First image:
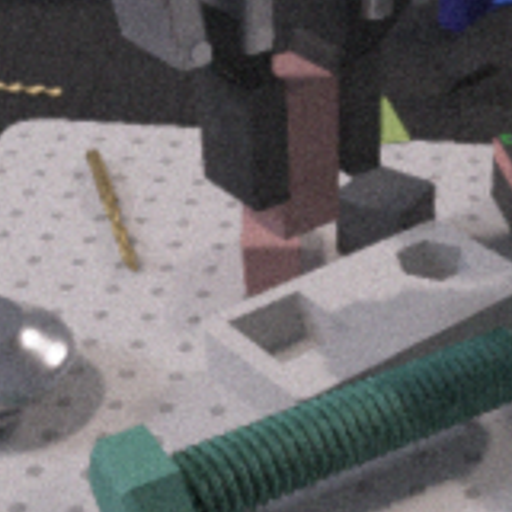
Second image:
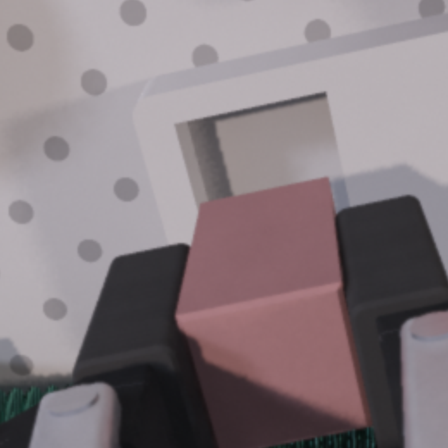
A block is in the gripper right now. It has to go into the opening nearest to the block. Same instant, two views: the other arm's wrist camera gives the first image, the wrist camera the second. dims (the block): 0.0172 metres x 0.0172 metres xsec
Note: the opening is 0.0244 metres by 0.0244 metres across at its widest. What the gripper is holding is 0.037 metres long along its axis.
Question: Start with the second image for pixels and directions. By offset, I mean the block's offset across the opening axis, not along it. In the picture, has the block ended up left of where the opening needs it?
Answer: No
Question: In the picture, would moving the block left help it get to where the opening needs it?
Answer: Yes
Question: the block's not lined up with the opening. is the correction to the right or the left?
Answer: to the left
